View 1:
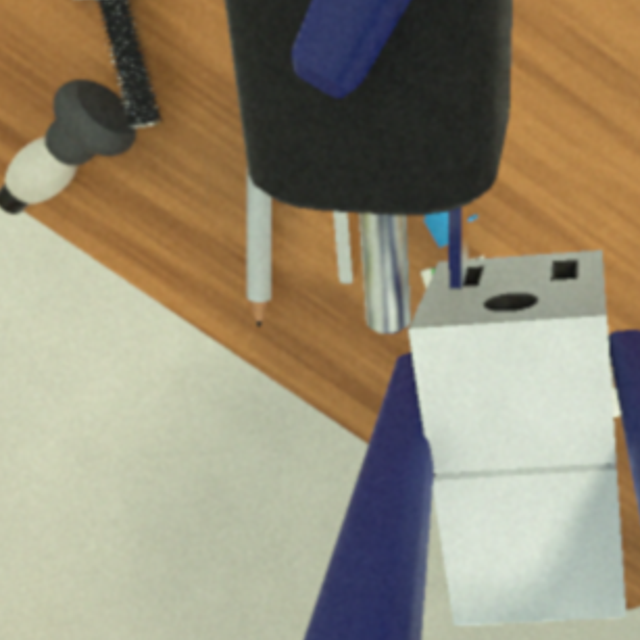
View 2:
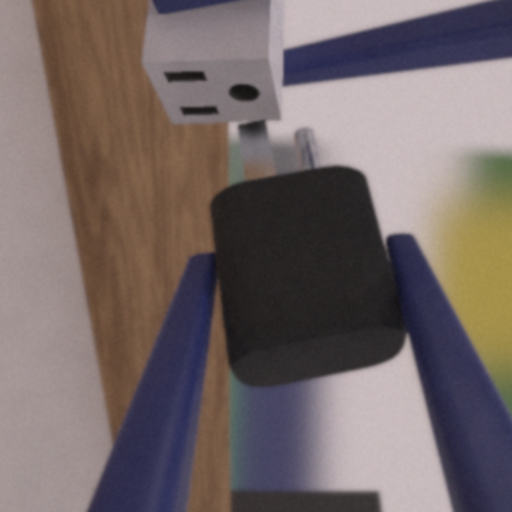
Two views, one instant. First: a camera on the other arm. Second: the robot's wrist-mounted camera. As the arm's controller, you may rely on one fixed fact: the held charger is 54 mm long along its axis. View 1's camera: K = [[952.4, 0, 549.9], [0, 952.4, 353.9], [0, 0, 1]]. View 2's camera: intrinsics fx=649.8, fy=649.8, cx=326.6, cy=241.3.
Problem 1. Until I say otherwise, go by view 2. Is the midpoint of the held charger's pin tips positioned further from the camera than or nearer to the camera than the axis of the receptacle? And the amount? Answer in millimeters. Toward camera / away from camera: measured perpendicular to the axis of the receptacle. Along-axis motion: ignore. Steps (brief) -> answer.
View 2: tip at (278, 136), receptacle at (216, 93)
View 1: tip at (397, 297), receptacle at (514, 286)
Let g be the gap along the axis, d the offset away from view 2's camera, and s the offset to the right in view 2
s ≈ 13.8 mm
In view 2 it looks 8.1 mm out along the axis: 0.83 g + 0.55 d - 0.03 s = 8.1
In view 1 it looks -13.3 mm across the axis (right is positive): -0.96 d - 0.28 s = -13.3
Solving: g = 3.7 mm, d = 9.8 mm
Answer: further, 9.8 mm
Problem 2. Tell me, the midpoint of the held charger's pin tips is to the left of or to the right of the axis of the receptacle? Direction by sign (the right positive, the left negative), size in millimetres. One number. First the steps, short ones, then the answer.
Tip at (278, 136), receptacle at (216, 93)
Gap along the axis ≈ 3.7 mm
Pushed straight in, it lands at (278, 122)
Its miss has a component of 62.9 px to the right
Scale that way ≈ 4.55 px/mm
Offset = 62.9 / 4.55 = 13.8 mm
Answer: 13.8
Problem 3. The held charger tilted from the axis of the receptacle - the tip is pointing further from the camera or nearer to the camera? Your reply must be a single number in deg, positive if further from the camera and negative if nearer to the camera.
10
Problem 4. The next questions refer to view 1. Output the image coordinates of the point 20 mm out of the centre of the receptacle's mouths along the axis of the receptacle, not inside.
(497, 126)
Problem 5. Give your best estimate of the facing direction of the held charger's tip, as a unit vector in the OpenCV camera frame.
[-0.05, 0.82, 0.56]
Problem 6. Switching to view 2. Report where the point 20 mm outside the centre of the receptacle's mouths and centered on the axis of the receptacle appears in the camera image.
(210, 177)
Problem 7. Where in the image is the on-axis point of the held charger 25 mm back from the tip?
(295, 229)
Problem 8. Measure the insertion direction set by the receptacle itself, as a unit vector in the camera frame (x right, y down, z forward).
[0.00, -0.93, 0.36]
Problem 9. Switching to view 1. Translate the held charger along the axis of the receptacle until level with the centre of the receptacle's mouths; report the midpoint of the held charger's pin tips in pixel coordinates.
(402, 326)
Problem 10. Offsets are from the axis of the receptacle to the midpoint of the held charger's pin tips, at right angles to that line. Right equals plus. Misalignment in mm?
-14.0 mm
